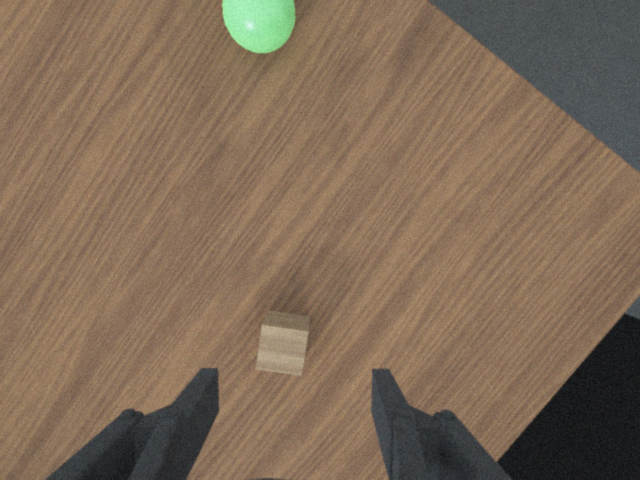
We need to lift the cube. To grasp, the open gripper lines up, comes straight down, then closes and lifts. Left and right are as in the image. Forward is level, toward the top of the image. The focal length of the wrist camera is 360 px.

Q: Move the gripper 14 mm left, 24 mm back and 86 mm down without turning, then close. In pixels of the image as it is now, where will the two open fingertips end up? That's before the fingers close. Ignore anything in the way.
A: [233, 357] and [332, 357]

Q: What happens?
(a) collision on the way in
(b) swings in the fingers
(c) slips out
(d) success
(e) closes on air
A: d

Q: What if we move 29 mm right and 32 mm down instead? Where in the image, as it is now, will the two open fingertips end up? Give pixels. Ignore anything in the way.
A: [287, 359] and [415, 359]

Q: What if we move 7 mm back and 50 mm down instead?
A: [241, 356] and [359, 357]

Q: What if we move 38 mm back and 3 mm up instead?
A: [219, 471] and [371, 471]

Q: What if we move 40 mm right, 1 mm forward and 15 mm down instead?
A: [306, 371] and [446, 372]
